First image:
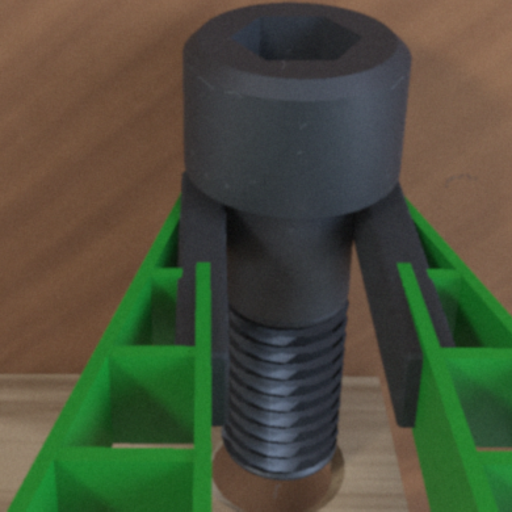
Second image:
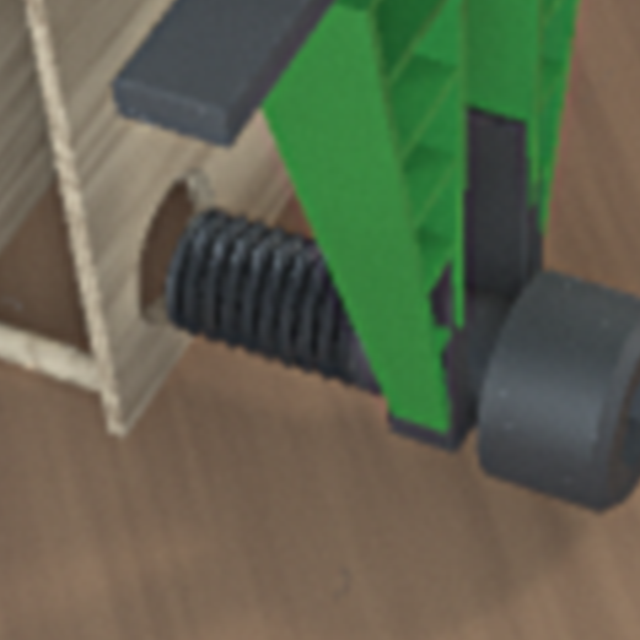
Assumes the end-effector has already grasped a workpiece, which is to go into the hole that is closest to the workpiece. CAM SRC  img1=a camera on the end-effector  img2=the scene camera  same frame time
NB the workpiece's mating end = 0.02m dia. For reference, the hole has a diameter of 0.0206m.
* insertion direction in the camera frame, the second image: [-0.89, -0.26, 0.39]
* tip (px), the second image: (193, 267)

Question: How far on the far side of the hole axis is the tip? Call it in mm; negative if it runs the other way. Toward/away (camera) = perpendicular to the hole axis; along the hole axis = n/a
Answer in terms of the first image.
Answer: 2

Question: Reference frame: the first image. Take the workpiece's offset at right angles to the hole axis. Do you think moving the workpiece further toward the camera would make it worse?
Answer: No
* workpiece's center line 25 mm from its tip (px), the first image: (284, 320)
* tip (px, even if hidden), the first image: (278, 438)
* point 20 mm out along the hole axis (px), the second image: (293, 285)
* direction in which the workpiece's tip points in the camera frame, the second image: [-0.89, -0.26, 0.39]
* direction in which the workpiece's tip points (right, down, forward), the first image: [0.01, 0.89, 0.45]
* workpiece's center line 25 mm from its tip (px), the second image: (341, 315)
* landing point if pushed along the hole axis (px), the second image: (173, 260)
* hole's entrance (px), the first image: (271, 461)
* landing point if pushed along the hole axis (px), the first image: (278, 453)
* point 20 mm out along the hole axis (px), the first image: (274, 369)

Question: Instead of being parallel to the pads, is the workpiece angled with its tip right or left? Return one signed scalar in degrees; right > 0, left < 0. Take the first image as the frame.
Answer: 0.0
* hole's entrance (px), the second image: (176, 247)

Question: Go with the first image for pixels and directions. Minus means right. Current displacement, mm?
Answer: -1 mm

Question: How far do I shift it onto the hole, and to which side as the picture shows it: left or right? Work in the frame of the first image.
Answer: 1 mm to the left

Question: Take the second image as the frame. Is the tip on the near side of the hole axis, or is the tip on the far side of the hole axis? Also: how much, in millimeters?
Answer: 0 mm
